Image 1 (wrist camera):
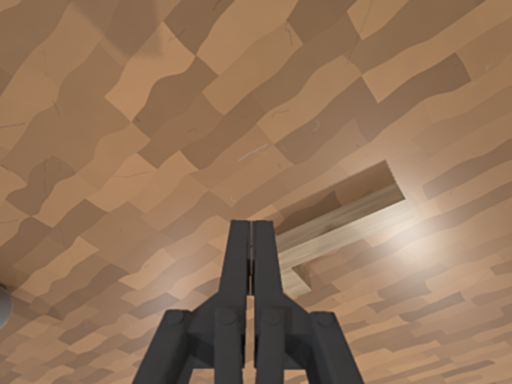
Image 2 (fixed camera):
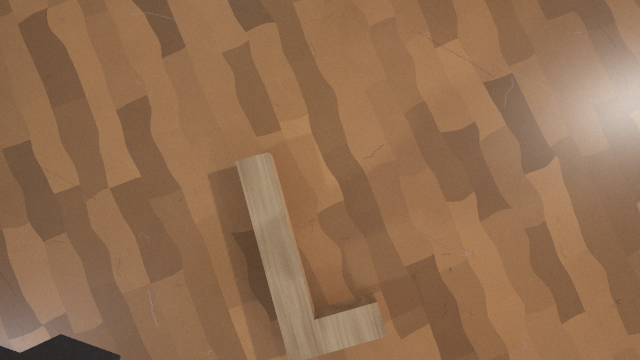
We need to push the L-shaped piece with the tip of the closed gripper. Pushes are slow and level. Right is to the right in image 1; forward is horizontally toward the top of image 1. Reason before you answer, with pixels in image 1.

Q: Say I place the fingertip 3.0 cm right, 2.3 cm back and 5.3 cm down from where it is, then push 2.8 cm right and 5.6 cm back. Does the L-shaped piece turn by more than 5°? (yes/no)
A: Center of mass: (318, 243)
Path: (303, 200) to (336, 261)
Looking along the push, its line passes 0.5 cm left of the center of mass.
Pushing on the left turns it clockwise.
Answer: yes
